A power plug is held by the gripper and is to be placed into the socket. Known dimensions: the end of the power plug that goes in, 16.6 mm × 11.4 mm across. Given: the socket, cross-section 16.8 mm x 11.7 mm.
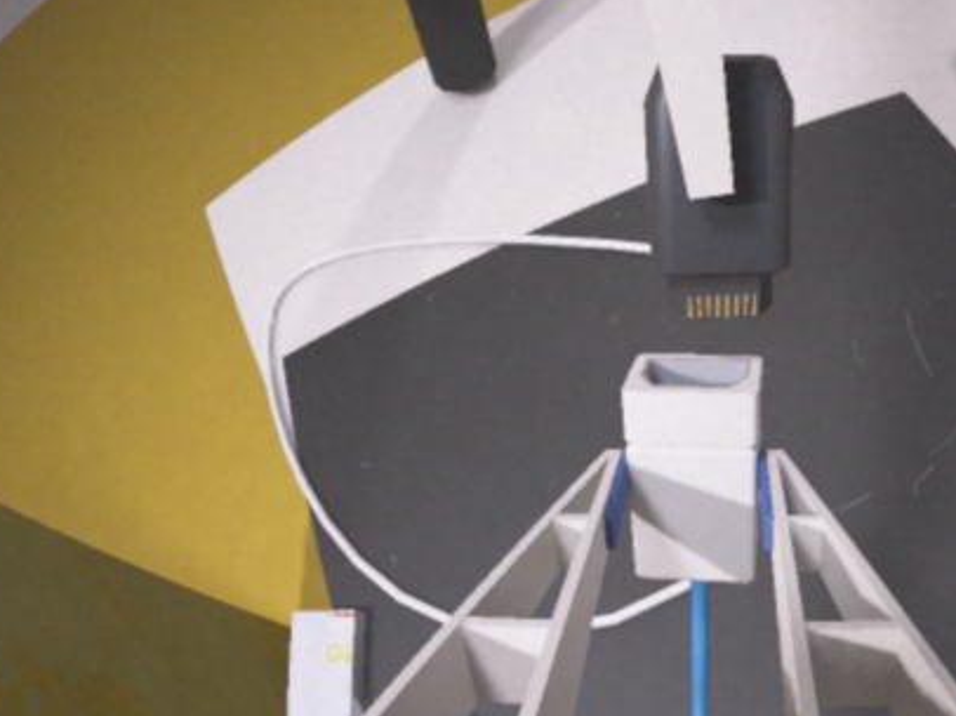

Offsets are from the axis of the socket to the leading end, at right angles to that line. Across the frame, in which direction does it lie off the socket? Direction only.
right

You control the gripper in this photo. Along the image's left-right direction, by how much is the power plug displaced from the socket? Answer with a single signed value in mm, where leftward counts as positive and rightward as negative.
-4 mm

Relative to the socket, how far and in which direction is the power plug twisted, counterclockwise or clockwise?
It's twisted 8° counterclockwise.

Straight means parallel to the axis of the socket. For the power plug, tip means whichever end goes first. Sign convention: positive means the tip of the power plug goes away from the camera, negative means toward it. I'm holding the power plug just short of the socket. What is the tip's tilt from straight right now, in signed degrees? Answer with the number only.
6
